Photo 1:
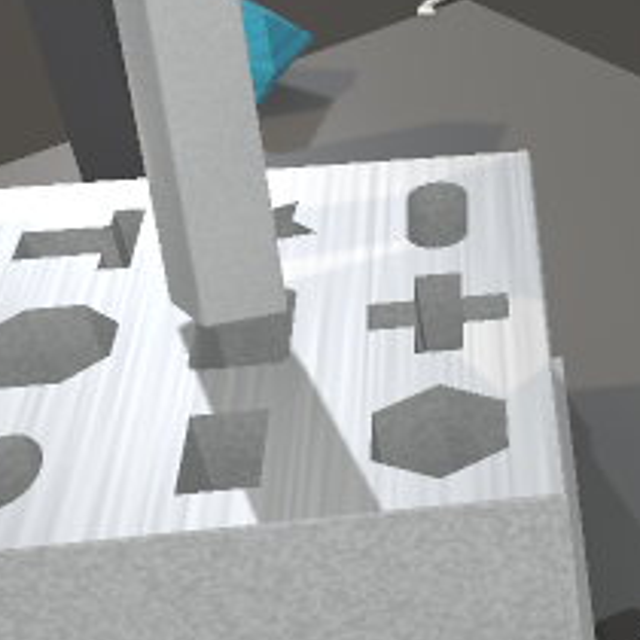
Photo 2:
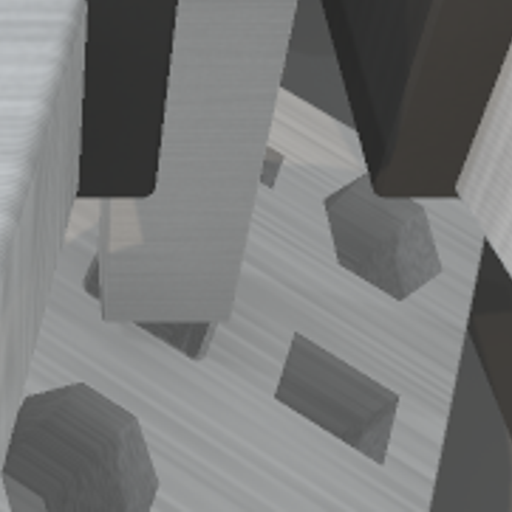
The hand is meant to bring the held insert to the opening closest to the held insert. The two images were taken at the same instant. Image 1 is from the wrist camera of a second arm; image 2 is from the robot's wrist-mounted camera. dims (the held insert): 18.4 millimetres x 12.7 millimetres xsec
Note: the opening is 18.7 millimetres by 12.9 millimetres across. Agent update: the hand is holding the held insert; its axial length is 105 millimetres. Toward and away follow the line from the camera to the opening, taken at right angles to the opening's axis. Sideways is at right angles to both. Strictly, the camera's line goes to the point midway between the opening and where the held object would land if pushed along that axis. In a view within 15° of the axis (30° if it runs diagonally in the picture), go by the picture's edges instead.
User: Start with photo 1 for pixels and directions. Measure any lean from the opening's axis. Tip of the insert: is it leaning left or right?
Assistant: Left.
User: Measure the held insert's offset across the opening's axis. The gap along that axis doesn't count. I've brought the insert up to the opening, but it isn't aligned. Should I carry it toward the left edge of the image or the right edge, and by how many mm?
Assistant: The right edge, 1 mm
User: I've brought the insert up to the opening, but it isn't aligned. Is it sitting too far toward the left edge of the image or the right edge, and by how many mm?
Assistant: The left edge, 1 mm
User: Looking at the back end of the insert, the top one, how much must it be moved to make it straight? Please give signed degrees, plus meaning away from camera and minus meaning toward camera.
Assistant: -17°
